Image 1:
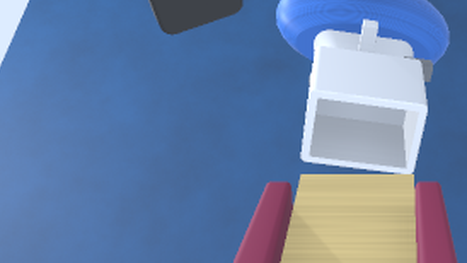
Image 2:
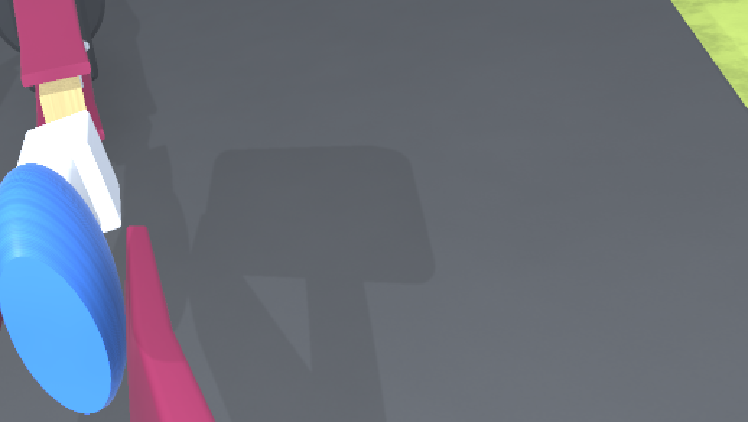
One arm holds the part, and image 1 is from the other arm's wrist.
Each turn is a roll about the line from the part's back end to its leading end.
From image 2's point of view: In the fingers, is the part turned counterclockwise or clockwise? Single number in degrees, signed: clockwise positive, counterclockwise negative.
-21

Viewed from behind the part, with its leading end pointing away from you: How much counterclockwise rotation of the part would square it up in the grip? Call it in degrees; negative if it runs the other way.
-21

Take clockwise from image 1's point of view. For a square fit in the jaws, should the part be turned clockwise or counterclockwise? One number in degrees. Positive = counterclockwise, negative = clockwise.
21
